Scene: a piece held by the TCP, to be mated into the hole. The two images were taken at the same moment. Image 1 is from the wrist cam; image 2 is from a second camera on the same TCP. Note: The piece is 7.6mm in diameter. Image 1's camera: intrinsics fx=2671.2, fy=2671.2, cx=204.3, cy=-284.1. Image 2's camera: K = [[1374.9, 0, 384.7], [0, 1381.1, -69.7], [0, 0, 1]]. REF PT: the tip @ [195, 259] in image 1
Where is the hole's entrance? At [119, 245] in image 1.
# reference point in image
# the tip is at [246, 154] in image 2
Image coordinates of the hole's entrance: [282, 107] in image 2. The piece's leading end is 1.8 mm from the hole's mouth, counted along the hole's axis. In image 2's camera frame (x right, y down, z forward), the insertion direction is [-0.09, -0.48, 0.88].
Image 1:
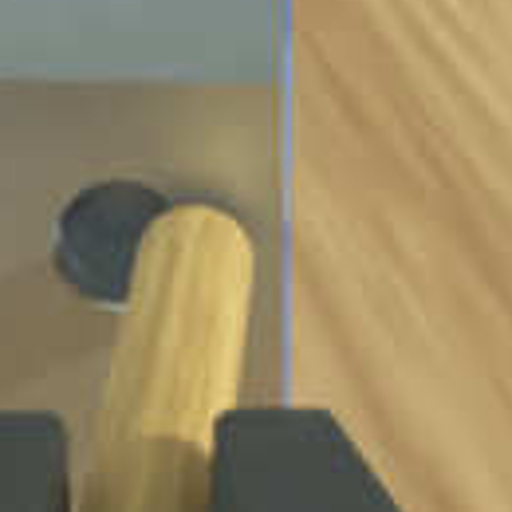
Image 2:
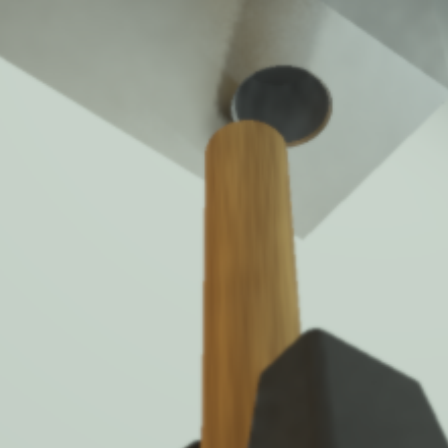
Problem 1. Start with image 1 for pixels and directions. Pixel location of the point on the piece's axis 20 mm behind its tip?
[169, 405]

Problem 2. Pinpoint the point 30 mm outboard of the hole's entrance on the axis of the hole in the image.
[82, 469]

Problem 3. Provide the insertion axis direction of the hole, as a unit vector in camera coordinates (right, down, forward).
[0.04, -0.22, 0.97]

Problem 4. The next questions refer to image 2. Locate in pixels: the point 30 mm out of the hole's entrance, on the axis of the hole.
[293, 348]

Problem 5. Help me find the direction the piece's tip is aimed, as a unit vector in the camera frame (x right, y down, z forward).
[-0.11, -0.45, 0.89]

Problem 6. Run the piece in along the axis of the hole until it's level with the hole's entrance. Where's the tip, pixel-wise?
[246, 142]

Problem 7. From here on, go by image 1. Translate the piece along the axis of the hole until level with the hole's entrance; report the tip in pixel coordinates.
[196, 248]

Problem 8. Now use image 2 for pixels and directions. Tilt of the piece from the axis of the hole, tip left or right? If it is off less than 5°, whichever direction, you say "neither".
neither

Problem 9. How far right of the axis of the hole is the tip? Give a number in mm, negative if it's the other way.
-3.4

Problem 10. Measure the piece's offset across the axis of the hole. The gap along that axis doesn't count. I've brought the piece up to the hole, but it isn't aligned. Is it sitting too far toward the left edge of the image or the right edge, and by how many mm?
The left edge, 3.4 mm

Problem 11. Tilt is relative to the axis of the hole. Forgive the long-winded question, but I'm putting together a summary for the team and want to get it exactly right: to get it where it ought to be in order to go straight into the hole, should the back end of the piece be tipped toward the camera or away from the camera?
Away

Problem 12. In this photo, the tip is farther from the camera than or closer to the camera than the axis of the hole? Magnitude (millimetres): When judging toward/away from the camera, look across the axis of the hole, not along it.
3.9 mm farther

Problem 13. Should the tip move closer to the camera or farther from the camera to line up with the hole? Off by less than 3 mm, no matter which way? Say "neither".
Closer
